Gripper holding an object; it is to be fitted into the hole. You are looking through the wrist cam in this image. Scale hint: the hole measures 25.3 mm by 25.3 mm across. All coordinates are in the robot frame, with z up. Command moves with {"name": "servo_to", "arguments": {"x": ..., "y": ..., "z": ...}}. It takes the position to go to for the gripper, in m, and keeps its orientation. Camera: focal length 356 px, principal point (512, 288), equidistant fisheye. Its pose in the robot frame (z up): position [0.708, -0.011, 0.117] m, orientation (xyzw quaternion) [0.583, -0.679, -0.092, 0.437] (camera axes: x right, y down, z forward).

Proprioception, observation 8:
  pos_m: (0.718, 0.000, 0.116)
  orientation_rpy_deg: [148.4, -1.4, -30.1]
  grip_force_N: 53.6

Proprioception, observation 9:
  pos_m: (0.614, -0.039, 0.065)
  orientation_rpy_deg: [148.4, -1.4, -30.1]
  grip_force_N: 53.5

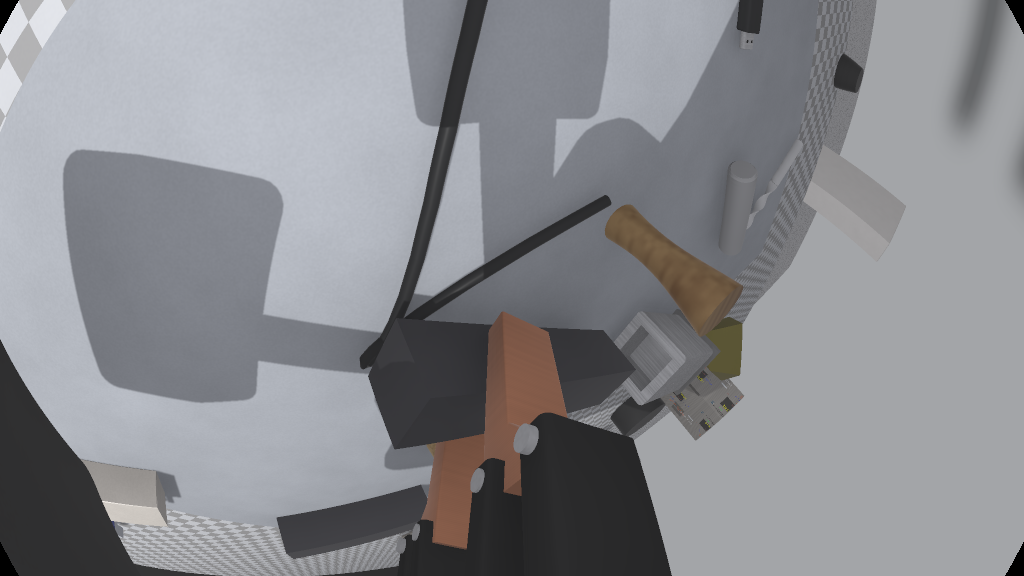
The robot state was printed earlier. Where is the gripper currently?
(0.614, -0.039, 0.065)
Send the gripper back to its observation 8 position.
{"name": "servo_to", "arguments": {"x": 0.718, "y": 0.000, "z": 0.116}}
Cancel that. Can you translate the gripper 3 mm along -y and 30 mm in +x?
{"name": "servo_to", "arguments": {"x": 0.644, "y": -0.042, "z": 0.065}}
